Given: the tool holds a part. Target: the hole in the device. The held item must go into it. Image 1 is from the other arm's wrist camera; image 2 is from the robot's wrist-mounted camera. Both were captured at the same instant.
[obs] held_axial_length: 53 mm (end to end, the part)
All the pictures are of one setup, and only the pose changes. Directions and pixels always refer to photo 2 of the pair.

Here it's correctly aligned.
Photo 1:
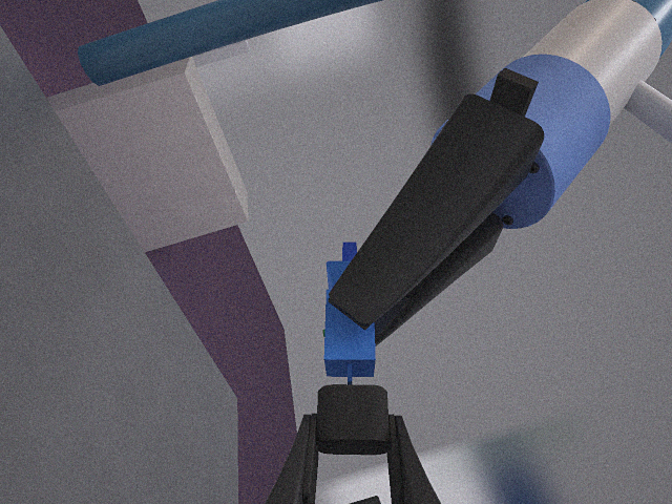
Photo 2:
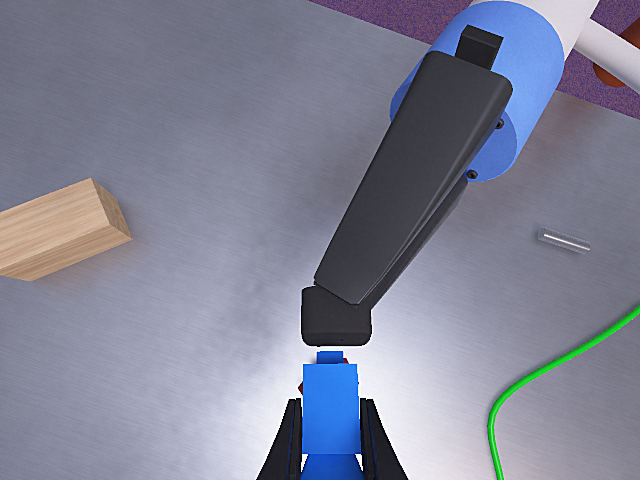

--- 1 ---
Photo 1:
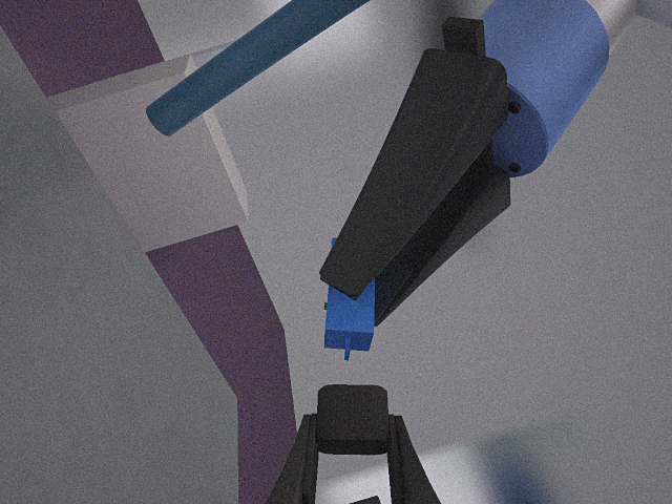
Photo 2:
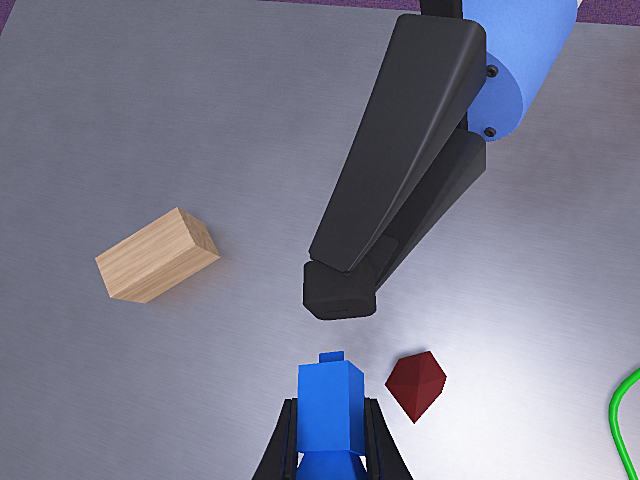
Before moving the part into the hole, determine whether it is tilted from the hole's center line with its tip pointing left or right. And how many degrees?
0°
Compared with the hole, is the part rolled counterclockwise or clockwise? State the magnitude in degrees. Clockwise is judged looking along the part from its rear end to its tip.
4° counterclockwise
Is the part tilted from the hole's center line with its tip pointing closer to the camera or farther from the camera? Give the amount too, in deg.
3° farther
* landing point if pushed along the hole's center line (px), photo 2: (331, 312)

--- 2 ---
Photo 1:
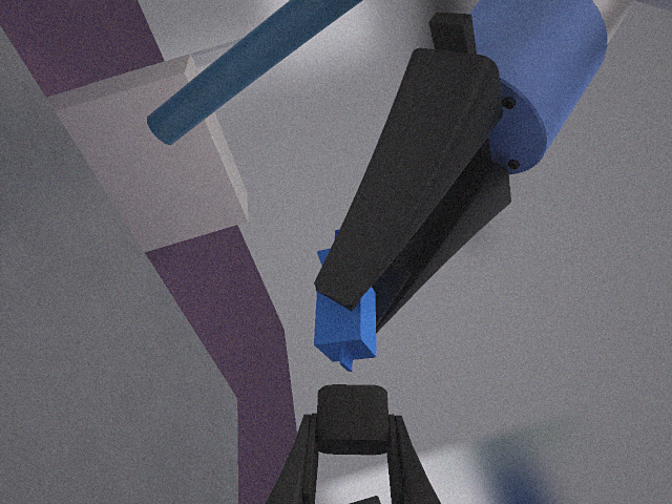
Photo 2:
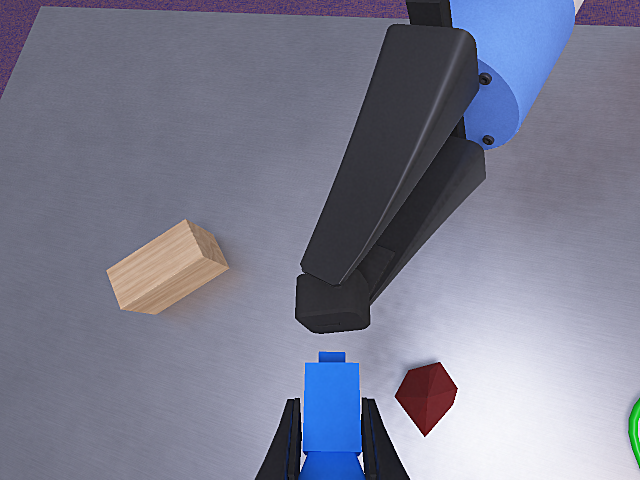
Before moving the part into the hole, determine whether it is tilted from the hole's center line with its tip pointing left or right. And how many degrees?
0°
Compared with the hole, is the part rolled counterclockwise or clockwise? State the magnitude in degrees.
19° clockwise
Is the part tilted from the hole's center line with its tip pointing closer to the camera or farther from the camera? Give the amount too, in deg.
1° farther
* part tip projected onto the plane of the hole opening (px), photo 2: (331, 326)
